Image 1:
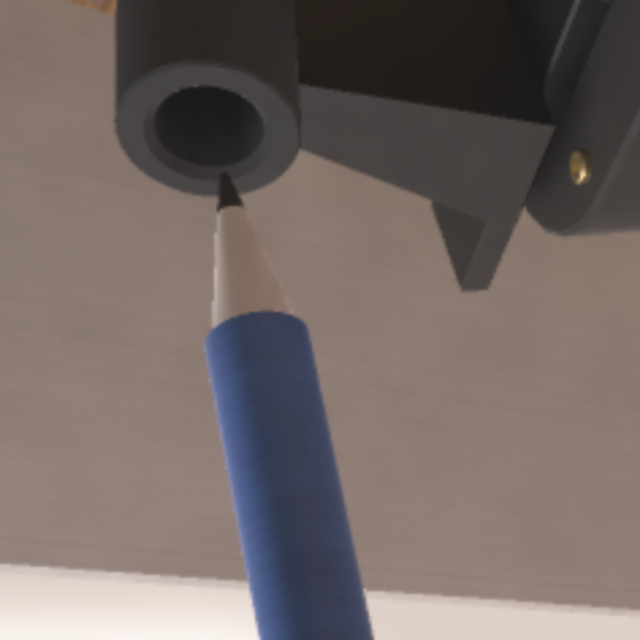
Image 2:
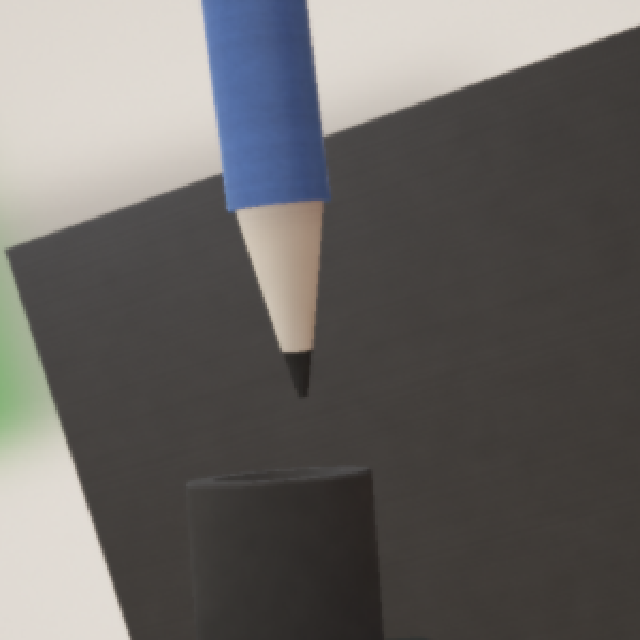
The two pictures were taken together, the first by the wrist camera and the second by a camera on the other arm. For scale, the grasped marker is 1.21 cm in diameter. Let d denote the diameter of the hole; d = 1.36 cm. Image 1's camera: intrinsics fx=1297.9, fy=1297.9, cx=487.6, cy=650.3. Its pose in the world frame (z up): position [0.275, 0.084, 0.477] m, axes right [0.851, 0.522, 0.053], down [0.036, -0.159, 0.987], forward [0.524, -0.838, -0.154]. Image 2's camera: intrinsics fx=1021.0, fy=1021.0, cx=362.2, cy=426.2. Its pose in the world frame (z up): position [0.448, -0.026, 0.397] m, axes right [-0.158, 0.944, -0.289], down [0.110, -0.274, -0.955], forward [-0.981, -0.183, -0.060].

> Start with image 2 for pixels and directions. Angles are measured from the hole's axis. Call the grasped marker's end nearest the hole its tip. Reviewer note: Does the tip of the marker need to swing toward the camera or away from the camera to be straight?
The tip needs to swing 9° toward the camera.

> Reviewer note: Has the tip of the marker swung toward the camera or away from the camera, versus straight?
The tip has swung 9° away from the camera.

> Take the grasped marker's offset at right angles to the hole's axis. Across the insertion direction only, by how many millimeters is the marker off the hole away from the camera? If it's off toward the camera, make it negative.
-1.3 mm

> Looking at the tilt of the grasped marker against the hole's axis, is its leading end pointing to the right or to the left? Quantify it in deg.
Right, 3°
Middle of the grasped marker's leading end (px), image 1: [224, 175]
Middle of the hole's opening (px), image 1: [209, 135]
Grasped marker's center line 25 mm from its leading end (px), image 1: [260, 357]
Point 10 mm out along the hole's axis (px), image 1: [210, 199]
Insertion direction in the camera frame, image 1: [-0.10, -0.92, 0.37]
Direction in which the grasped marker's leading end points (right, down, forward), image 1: [-0.22, -0.94, 0.27]
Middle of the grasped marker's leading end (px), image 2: [303, 396]
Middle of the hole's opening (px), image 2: [279, 474]
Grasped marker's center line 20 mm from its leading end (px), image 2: [282, 229]
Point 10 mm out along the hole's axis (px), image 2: [273, 393]
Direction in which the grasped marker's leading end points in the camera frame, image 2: [0.11, 0.98, 0.17]
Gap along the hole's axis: 9.3 mm
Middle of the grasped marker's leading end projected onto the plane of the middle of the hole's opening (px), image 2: [308, 473]
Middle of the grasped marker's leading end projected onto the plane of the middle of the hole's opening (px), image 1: [222, 115]

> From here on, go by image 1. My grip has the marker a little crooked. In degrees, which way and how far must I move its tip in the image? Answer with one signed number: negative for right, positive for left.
-8°

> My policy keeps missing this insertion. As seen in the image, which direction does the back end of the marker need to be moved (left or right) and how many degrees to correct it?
Left, 8 degrees
